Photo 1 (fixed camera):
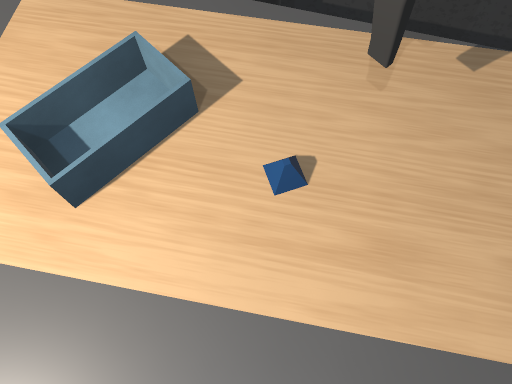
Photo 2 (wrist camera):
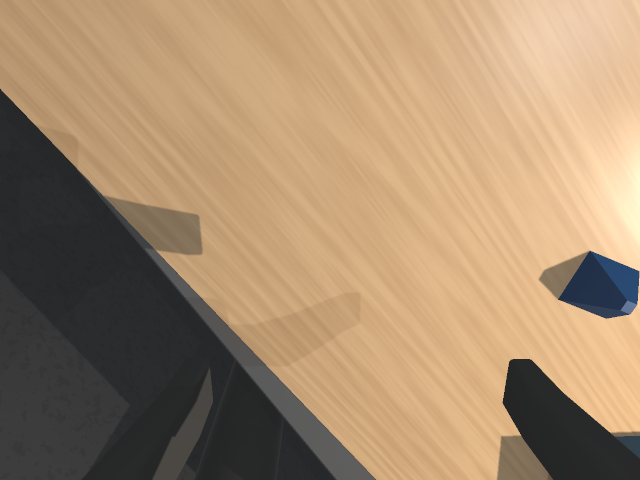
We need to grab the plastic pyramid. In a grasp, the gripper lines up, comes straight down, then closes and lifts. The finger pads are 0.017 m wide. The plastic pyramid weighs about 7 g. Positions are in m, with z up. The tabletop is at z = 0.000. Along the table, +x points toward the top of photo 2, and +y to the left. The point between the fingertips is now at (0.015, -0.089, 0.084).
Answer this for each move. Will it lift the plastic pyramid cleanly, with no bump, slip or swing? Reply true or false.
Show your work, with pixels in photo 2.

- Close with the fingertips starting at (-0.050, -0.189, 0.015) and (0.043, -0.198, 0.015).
Open fingertips: (541, 404) and (596, 231)
Their height above the table: 0.015 m
Way in: clear.
Between the pads: nothing. They close 0.003 m to the side of it.
Answer: false
